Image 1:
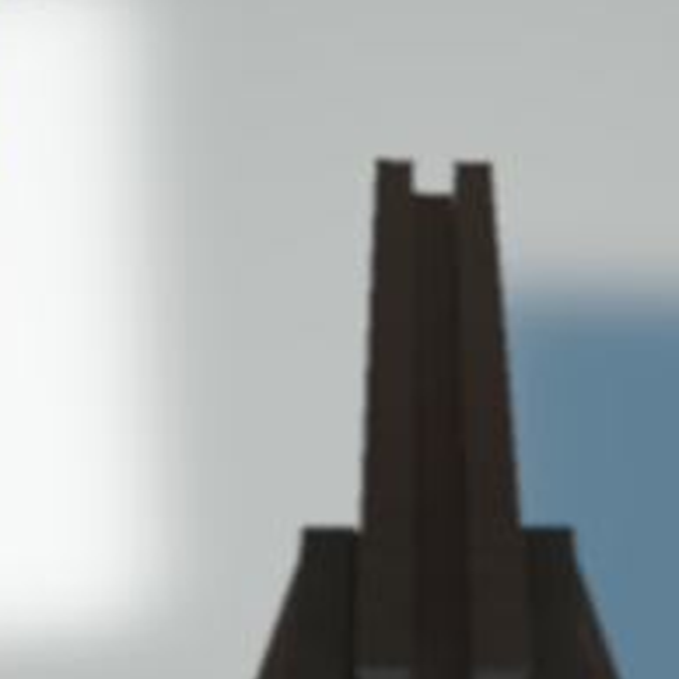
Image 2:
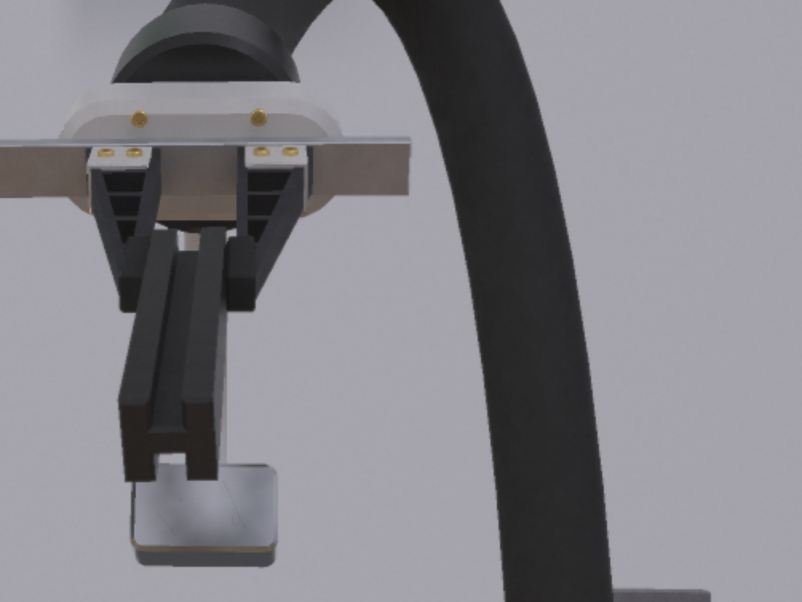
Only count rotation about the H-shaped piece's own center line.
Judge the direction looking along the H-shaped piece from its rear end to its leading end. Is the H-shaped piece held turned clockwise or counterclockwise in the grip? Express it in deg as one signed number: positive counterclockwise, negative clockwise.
-2.4
